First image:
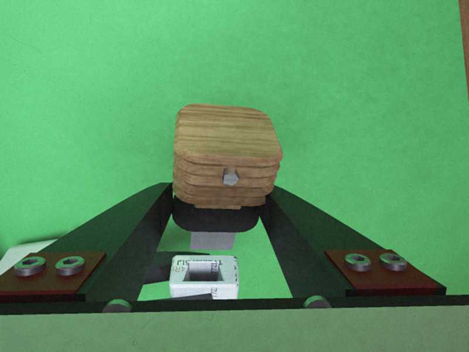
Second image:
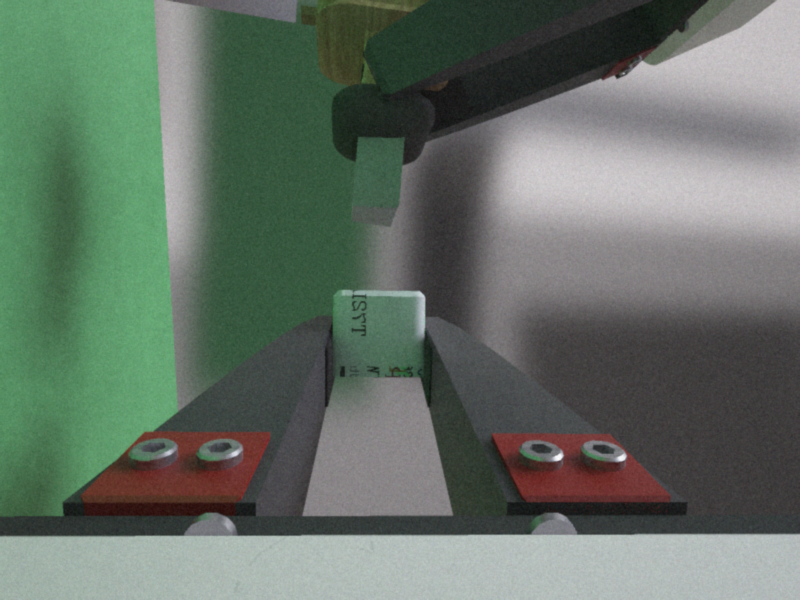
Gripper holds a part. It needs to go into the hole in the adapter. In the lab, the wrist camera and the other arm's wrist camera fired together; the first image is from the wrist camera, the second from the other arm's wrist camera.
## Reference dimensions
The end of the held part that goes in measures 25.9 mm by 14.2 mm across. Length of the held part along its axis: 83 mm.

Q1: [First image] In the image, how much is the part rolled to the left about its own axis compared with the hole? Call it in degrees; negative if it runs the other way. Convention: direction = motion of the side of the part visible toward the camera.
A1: -3
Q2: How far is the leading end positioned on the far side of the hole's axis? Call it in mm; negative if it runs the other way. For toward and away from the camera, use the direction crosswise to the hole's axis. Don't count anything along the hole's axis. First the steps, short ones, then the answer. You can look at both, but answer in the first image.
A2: The first image: leading end at (210, 240), hole at (203, 271)
The second image: leading end at (373, 216), hole at (383, 293)
Let g be the gap along the axis, d the offset away from the first image's camera, and s the offset to the right in the first image
s ≈ 4.2 mm
In the first image it looks 18.0 mm out along the axis: 0.59 g + 0.8 d - 0.01 s = 18.0
In the second image it looks 25.2 mm out along the axis: 1.0 g - 0.04 s = 25.2
Solving: g = 25.4 mm, d = 3.8 mm
Answer: 3.8
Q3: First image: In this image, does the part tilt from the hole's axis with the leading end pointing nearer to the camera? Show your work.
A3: If it were straight, the part would be seen about 42° from end-on
It's seen about 38° from end-on
Its rear end leans 42 - 38 = 4° nearer to the camera, so its leading end points further from the camera
Answer: no
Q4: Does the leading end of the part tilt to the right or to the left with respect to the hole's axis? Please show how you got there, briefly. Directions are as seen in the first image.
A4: Leading end at (210, 240)
50 mm back along its center line: (219, 181)
If it were straight, that would be at (212, 177)
The difference has a component of 7.4 px to the right
At about 1.89 px/mm, that's 7.4 / 1.89 = 3.9 mm
Its rear end leans asin(3.9 / 50) = 4° that way, so its leading end points to the left
Answer: left
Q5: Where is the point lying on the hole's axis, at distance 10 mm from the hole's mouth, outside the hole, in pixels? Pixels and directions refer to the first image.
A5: (203, 261)
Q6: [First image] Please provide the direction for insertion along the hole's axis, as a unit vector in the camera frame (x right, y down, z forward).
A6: [-0.06, 0.81, 0.58]
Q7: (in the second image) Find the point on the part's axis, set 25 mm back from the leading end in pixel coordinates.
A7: (379, 142)
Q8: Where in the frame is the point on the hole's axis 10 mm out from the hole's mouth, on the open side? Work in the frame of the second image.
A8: (384, 262)
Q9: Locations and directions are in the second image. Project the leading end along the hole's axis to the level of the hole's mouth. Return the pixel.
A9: (371, 293)
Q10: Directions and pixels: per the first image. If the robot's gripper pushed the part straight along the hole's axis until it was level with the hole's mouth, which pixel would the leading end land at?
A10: (209, 266)
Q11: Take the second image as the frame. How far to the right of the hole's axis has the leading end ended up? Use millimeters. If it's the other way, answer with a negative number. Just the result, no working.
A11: -3.8
